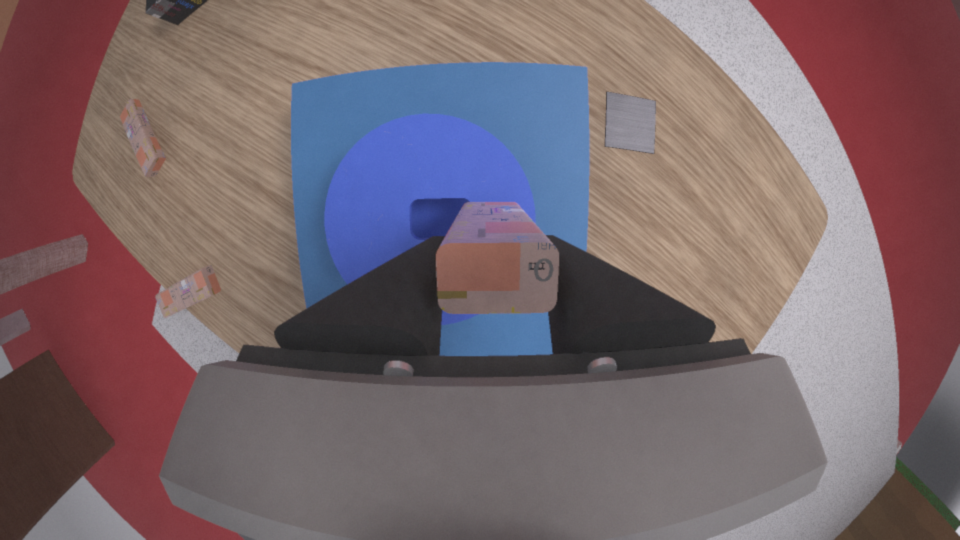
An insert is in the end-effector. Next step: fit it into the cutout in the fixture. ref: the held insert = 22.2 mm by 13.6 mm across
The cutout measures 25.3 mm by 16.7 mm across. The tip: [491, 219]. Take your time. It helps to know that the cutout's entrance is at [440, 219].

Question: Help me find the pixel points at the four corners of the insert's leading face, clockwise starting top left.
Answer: [462, 202], [519, 201], [519, 236], [462, 236]
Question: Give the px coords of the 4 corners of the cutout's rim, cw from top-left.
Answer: [408, 199], [472, 197], [472, 239], [410, 240]
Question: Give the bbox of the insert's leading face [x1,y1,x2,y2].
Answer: [462, 201, 519, 236]
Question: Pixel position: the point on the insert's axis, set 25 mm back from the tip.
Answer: [492, 230]
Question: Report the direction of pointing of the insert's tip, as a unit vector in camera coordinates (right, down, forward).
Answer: [0.01, -0.28, 0.96]
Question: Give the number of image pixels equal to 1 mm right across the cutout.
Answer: 2.5
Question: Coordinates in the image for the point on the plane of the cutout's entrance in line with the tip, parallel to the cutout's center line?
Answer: [490, 218]
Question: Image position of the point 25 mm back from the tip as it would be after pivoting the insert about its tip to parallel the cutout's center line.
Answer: [492, 228]
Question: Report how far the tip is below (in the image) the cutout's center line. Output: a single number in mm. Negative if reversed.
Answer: -0.2
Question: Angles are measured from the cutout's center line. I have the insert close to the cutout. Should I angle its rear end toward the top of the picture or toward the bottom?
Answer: Top
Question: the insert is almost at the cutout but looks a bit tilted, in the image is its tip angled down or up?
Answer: its tip is angled up.
